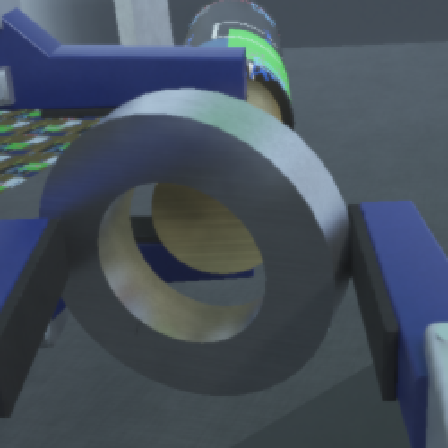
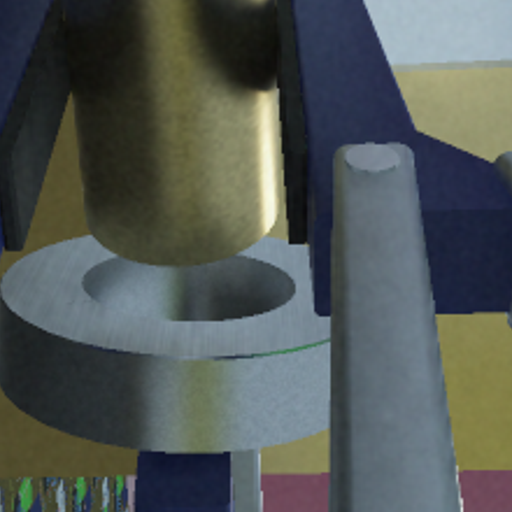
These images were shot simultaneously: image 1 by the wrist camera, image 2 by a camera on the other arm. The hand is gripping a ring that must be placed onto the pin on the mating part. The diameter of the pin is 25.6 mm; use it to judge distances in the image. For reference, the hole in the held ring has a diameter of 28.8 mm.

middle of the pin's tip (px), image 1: [222, 210]
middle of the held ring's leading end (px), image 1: [206, 233]
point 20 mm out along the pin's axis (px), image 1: [219, 258]
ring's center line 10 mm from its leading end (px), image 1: [182, 262]
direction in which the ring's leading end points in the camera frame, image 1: [0.35, -0.47, 0.81]
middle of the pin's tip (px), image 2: [182, 205]
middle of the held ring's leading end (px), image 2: [189, 281]
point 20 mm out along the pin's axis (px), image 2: [189, 321]
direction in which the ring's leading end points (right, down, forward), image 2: [0.04, -0.99, -0.12]
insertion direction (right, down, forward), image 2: [-0.02, -0.89, -0.46]
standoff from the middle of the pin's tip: 11.1 mm
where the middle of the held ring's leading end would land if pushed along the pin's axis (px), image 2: [185, 215]
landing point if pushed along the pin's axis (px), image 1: [209, 208]

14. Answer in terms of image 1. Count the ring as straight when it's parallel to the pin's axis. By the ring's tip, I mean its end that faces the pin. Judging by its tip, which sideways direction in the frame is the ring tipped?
Right

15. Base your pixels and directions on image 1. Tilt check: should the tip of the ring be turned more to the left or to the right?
left

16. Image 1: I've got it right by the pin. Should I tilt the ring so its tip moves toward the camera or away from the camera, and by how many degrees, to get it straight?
Tip away from the camera, 7°

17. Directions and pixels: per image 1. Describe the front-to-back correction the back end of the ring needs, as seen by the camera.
Leaning toward the camera
